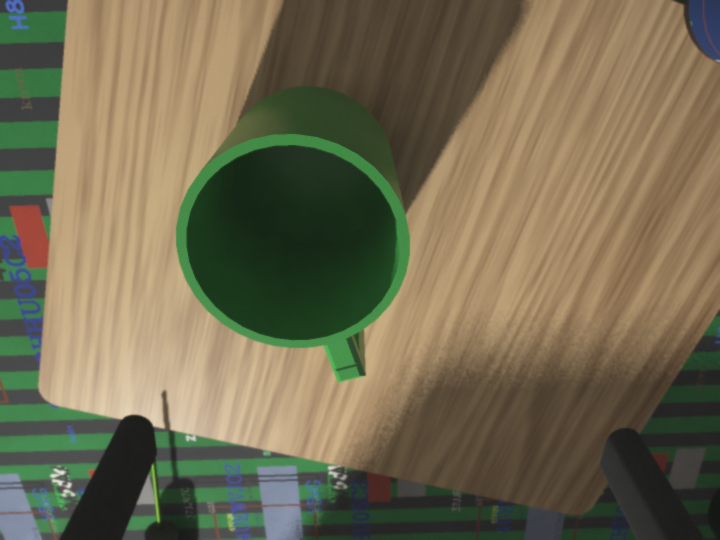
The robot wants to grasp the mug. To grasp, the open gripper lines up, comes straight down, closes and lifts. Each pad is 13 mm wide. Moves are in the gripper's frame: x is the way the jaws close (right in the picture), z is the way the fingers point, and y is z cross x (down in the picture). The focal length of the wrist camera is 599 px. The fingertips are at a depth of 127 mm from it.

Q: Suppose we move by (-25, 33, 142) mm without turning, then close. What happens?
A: It's held firmly, and lifts cleanly.

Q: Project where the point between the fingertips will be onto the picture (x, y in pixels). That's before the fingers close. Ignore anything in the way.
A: (308, 278)
